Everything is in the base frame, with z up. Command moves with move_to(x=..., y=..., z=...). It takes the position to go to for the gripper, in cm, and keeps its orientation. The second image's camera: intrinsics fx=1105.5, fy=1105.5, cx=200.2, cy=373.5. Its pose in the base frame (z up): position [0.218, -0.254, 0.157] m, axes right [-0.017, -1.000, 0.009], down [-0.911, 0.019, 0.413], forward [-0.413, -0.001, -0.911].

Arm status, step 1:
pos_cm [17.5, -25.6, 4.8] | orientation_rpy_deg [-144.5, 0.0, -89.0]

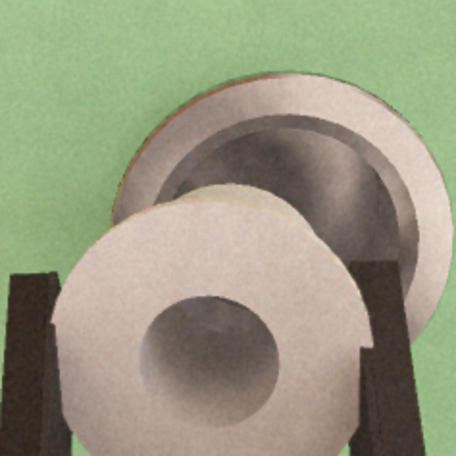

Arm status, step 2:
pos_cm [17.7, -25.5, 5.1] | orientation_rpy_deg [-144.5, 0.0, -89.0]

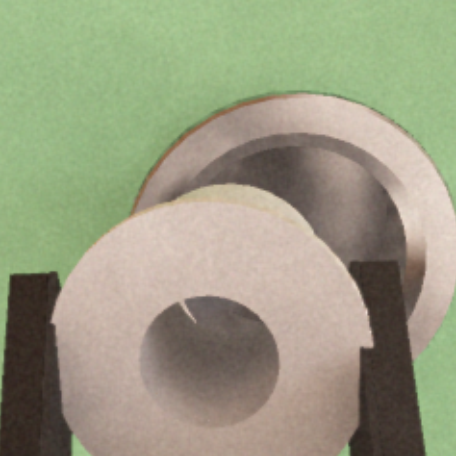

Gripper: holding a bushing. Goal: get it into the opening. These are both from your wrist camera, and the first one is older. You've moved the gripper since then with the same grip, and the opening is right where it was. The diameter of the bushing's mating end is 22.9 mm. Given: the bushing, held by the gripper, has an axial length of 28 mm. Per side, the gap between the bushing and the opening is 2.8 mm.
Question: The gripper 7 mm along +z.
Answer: move_to(x=17.7, y=-25.5, z=5.8)
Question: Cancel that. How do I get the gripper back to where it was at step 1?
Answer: move_to(x=17.5, y=-25.6, z=4.8)
